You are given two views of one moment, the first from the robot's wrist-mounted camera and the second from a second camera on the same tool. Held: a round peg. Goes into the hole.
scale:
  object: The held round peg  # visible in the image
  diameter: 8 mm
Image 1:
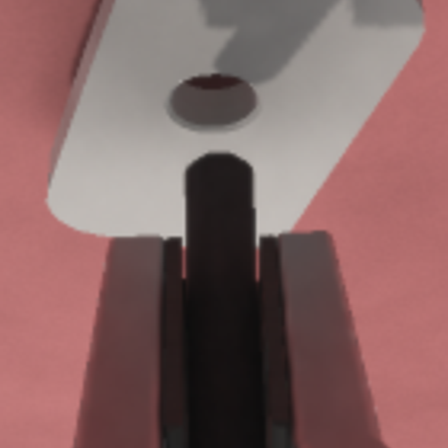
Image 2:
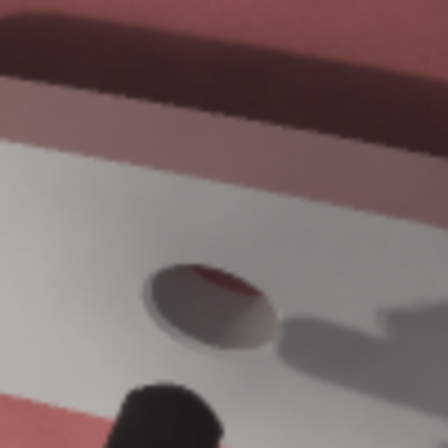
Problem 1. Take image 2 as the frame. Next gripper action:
It's lined up and straight, so slide it straight in.
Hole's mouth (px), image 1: [214, 104]
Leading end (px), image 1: [218, 164]
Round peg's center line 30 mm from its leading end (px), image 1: [226, 404]
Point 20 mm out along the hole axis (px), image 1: [216, 249]
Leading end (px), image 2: [178, 404]
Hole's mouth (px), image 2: [212, 313]
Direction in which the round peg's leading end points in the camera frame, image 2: [0.36, -0.80, 0.47]
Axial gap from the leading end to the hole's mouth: 8.7 mm
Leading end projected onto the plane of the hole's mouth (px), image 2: [214, 317]
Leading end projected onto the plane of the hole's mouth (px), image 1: [217, 104]
